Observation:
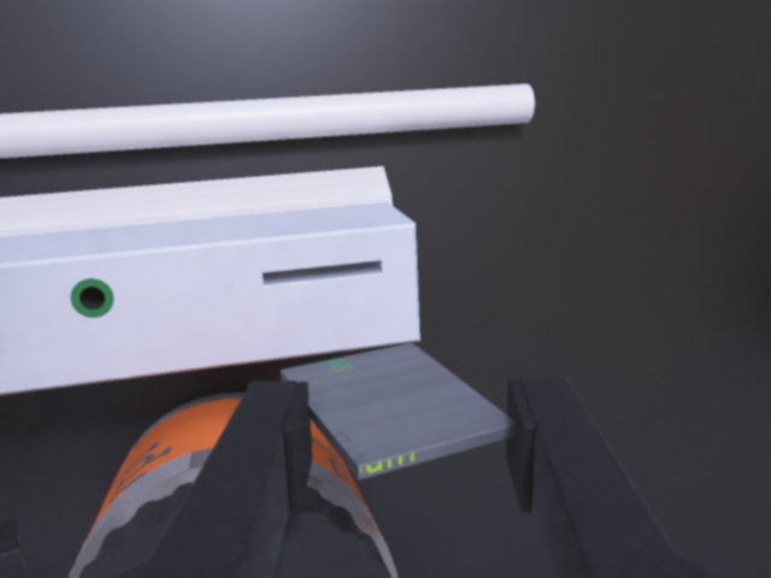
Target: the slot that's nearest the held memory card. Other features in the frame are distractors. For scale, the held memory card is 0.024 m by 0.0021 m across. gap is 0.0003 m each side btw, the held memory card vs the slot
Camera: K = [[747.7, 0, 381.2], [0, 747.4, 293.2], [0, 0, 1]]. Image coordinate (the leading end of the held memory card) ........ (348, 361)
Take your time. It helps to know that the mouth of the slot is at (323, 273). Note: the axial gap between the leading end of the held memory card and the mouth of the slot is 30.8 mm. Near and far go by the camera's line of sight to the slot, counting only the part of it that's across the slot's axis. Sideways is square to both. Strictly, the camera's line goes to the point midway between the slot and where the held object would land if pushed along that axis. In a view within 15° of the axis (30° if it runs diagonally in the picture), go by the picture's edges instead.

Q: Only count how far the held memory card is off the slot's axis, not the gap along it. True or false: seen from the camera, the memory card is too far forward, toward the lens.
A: False
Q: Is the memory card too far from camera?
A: Yes
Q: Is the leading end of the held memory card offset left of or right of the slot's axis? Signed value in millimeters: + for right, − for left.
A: -3.2
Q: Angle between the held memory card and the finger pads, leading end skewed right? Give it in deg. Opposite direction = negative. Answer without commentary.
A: -26
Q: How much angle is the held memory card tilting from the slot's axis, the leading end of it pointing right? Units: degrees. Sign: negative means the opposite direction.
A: -11
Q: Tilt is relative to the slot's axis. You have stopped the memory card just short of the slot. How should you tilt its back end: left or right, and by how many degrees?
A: Left, 11°
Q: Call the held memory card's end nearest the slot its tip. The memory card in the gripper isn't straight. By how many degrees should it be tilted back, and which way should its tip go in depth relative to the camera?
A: 7°, tip away from the camera
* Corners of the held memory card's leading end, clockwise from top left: (280, 369), (411, 342), (411, 353), (281, 381)
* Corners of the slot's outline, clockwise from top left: (262, 273), (381, 260), (381, 273), (263, 286)
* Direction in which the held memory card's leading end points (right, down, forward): [-0.42, -0.29, 0.86]
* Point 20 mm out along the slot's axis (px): (339, 301)
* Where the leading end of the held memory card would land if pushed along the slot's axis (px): (323, 307)
